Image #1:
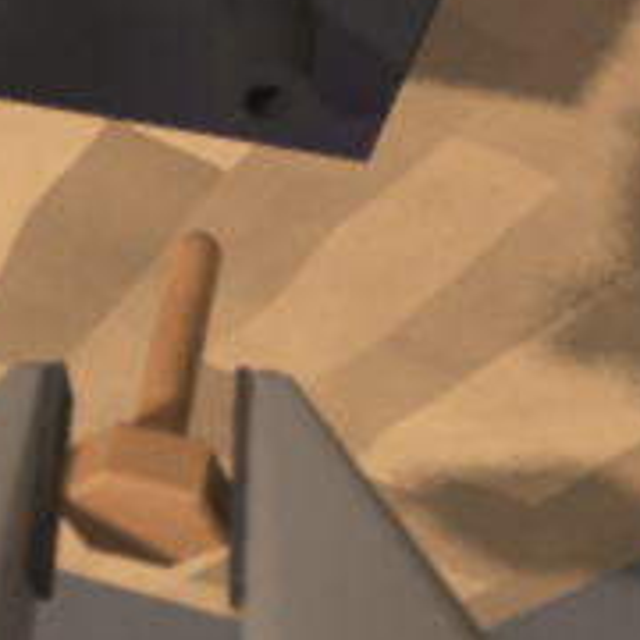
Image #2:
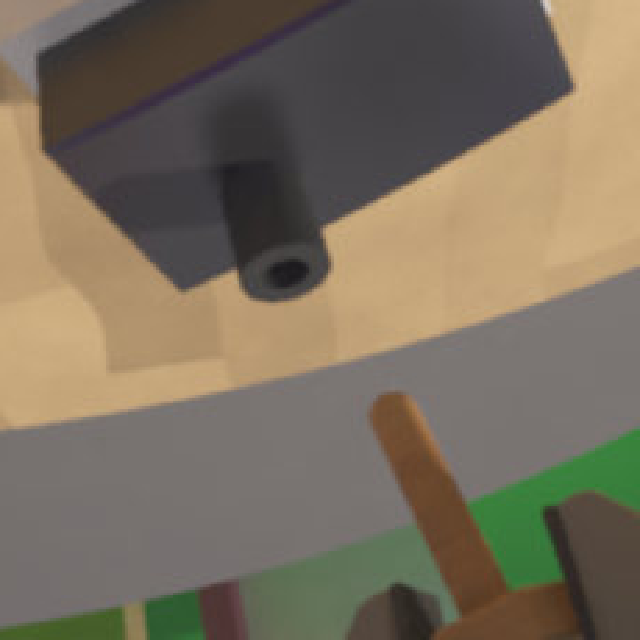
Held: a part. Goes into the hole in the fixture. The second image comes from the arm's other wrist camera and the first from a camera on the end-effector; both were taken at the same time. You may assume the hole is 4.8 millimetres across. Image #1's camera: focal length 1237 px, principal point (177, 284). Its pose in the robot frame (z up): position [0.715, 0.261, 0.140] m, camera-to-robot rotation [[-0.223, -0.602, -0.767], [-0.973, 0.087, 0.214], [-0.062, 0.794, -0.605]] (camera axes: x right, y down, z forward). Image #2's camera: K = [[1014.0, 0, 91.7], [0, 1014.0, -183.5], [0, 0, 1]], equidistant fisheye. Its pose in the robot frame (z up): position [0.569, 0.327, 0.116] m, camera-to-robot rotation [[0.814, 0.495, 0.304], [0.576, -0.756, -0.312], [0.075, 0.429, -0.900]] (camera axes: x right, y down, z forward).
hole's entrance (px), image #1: (267, 103)
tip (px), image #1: (201, 237)
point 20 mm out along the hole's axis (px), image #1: (263, 269)
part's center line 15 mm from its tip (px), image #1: (170, 379)
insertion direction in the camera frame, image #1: [0.06, -0.79, 0.60]
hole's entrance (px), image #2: (286, 274)
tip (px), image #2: (384, 396)
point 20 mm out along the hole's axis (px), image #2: (333, 445)
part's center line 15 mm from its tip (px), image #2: (453, 537)
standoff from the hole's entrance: 17.5 mm
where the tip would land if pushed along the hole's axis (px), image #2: (336, 249)
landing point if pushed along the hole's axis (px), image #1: (210, 94)
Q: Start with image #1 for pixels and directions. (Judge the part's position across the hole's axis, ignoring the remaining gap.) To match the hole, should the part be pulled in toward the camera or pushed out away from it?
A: Pushed out
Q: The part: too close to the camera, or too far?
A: Too close
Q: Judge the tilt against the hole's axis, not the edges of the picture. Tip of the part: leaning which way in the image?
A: Right
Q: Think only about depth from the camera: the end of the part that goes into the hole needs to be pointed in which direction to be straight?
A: Toward the camera
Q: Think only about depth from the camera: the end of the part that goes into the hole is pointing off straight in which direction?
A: Away from the camera
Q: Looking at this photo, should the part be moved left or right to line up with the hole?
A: It should be moved right.
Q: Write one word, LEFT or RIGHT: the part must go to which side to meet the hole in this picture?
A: RIGHT
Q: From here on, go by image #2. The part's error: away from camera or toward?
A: Toward the camera.
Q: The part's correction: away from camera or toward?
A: Away from the camera.
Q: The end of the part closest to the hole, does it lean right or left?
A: It leans left.
